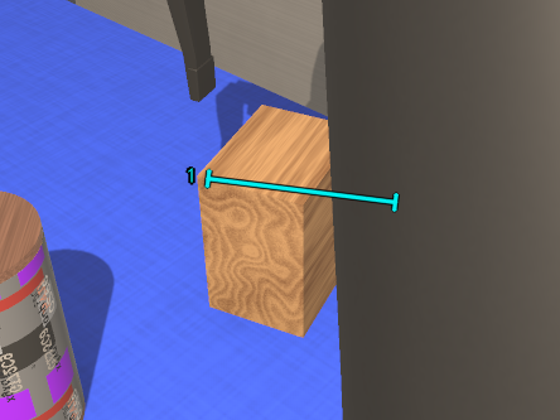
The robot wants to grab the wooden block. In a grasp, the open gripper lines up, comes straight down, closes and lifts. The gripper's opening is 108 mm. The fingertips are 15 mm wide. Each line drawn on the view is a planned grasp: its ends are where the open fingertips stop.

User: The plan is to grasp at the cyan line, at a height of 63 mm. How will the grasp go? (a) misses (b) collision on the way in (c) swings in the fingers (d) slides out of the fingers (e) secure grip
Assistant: e
